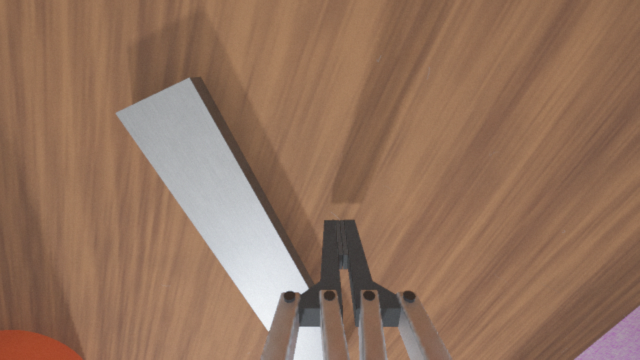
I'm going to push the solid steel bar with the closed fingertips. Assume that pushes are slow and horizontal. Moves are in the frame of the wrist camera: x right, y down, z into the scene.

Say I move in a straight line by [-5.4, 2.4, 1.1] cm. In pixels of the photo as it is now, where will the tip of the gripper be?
[252, 261]

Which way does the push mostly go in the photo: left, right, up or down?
left

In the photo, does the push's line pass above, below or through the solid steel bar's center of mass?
Through it

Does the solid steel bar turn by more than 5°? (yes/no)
no

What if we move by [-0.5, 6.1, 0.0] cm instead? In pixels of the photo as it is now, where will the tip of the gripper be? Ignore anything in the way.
[331, 330]

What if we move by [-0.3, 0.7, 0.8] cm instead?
[333, 236]

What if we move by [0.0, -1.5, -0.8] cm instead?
[340, 203]
